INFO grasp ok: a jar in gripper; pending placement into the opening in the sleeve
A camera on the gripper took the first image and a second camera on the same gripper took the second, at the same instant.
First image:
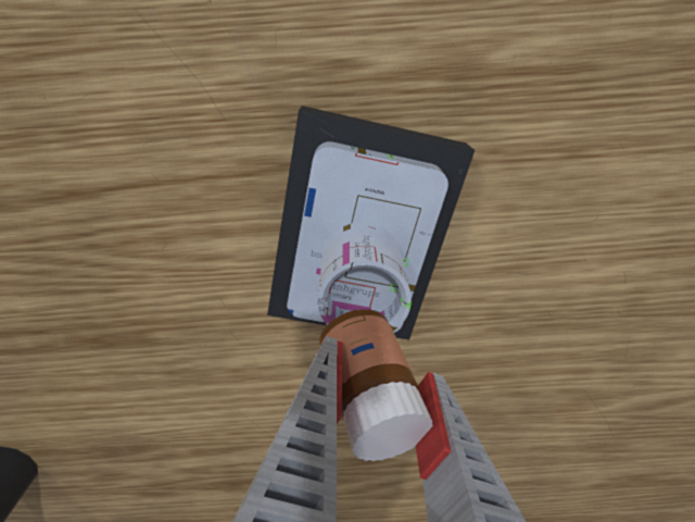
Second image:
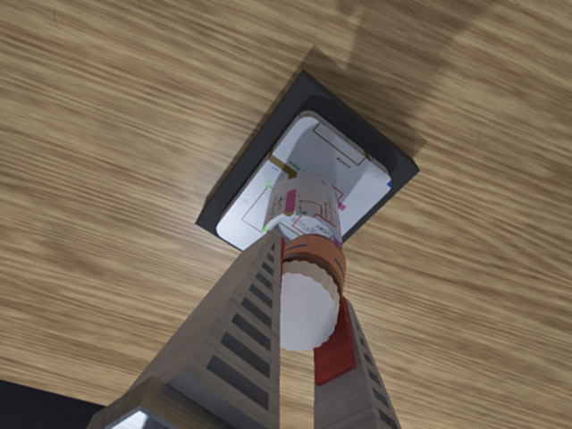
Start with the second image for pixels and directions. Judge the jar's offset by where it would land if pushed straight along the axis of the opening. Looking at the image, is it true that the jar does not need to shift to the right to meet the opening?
Yes
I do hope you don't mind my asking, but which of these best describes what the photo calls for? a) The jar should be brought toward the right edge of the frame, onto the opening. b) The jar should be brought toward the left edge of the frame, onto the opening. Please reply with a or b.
b
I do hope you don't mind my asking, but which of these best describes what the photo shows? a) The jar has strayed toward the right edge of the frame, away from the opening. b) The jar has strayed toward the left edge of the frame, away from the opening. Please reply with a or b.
a
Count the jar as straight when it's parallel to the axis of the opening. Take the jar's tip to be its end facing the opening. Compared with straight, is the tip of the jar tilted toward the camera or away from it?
The tip is tilted 19° away from the camera.
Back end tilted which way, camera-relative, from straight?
Toward the camera.
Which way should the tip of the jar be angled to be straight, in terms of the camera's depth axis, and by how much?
Toward the camera, 19°
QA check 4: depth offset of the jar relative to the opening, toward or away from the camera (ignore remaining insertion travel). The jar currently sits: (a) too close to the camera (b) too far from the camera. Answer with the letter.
a
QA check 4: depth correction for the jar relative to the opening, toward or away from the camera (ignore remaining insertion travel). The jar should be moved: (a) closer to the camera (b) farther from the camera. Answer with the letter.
b
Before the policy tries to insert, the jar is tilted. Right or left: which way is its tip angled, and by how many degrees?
Right, 8 degrees
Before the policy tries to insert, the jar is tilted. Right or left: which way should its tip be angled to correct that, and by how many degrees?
Left, 8 degrees
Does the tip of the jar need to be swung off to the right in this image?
No.
